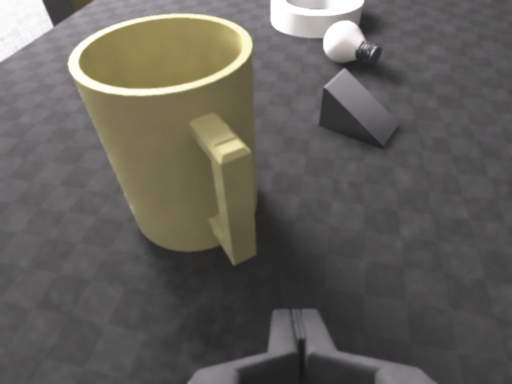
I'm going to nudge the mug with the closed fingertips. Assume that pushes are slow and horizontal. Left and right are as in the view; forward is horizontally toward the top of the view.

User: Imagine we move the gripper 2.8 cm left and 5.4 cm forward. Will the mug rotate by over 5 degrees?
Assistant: No
